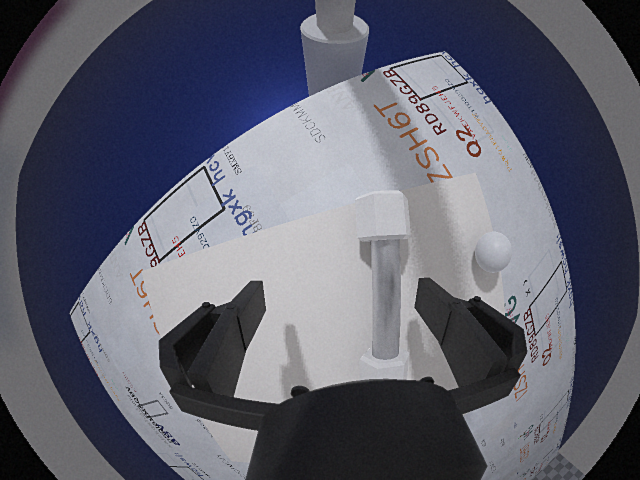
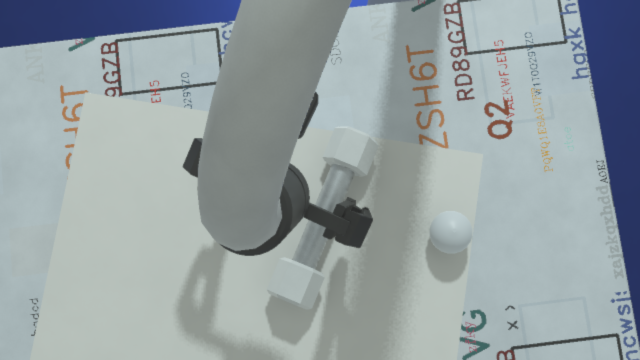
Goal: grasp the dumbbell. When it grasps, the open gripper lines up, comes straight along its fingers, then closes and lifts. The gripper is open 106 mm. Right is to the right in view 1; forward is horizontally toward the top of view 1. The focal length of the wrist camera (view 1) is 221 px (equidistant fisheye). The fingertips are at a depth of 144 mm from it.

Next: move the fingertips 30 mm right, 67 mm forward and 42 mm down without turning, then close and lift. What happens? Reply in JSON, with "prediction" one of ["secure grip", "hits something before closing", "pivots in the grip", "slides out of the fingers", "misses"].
{"prediction": "pivots in the grip"}

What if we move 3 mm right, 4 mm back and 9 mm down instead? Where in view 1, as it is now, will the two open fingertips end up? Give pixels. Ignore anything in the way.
(271, 299) and (415, 296)
